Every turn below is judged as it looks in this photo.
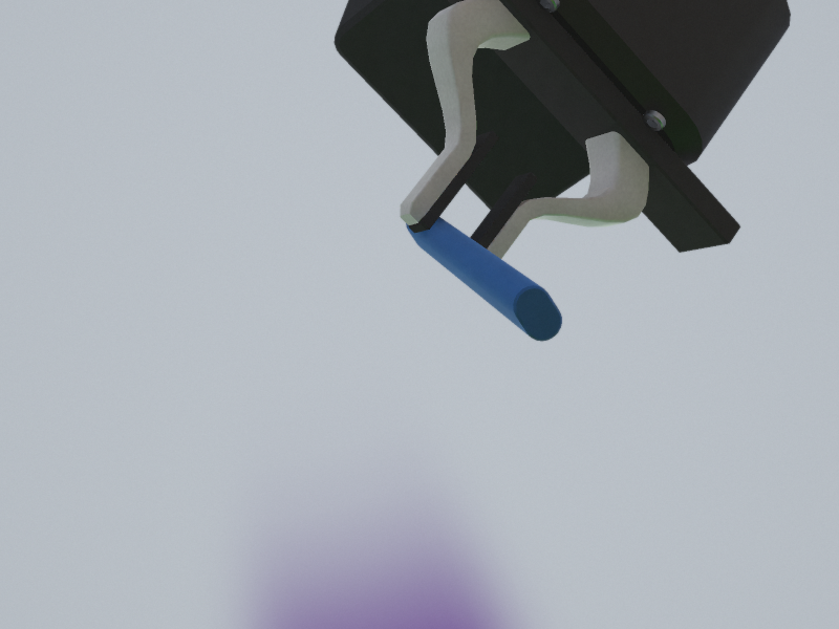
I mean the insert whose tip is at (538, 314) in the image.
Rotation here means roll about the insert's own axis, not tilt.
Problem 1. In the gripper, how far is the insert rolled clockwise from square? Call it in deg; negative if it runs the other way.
11
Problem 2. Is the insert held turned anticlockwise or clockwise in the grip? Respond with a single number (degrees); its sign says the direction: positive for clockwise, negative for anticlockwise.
11
